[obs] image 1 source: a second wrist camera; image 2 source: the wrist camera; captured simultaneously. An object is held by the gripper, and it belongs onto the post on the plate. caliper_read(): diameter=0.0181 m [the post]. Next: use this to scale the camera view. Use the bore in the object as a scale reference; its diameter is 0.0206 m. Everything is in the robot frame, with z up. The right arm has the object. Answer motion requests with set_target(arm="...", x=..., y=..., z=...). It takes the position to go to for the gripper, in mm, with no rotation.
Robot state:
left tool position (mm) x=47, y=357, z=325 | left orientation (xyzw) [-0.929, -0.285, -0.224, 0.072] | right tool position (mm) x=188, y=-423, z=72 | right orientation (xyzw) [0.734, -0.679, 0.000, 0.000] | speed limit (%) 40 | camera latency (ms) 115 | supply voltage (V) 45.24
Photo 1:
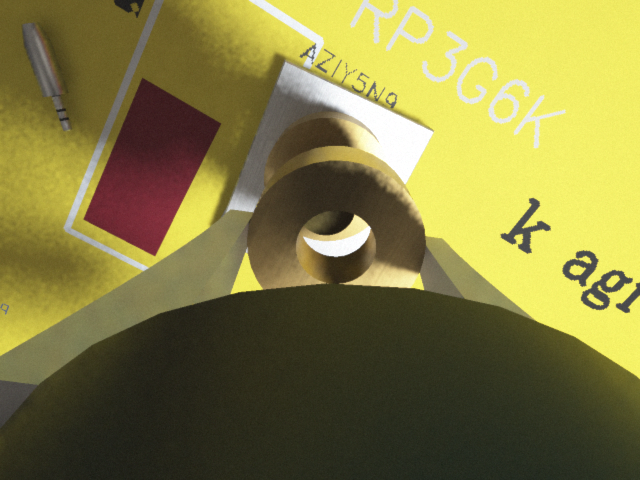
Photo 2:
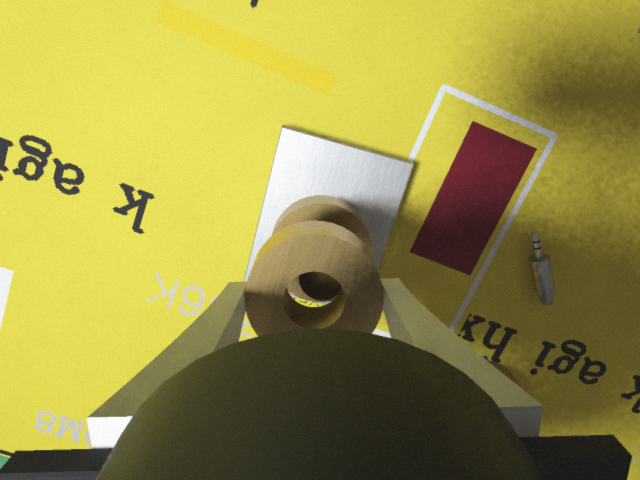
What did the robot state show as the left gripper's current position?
x=47, y=357, z=325
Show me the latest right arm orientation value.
[0.734, -0.679, 0.000, 0.000]
